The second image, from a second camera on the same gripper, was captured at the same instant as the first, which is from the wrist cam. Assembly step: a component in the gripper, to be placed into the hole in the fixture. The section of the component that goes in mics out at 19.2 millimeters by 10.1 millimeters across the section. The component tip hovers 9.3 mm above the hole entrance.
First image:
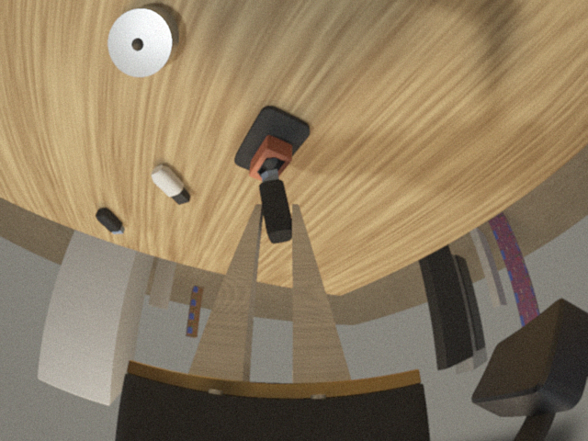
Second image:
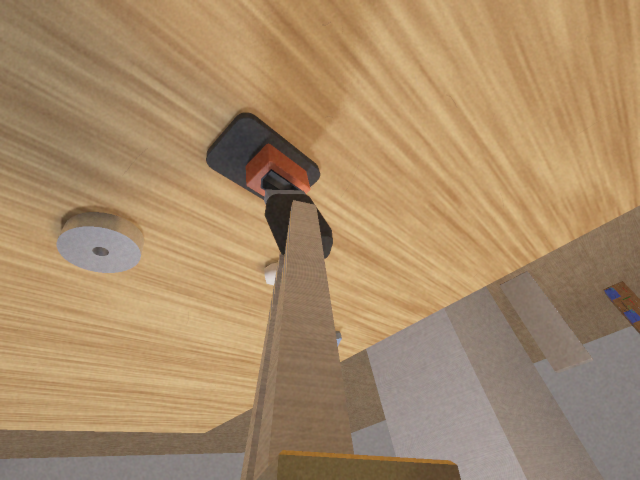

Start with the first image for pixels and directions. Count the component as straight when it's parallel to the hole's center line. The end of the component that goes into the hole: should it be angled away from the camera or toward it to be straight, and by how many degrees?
Away from the camera, 6.7°
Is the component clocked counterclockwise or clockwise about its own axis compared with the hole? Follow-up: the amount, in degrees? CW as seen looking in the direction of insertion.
counterclockwise, 31.1°
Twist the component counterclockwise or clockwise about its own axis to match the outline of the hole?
clockwise
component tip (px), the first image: (269, 179)
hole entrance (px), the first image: (269, 168)
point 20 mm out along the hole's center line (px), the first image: (267, 191)
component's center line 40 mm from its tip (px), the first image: (281, 236)
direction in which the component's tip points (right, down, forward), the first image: [-0.20, -0.88, 0.43]
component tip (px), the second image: (283, 198)
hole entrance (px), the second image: (279, 187)
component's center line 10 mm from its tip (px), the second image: (289, 209)
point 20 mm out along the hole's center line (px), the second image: (283, 214)
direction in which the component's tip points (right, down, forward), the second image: [-0.35, -0.59, 0.73]
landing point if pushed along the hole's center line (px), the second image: (281, 186)
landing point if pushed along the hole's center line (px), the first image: (270, 169)
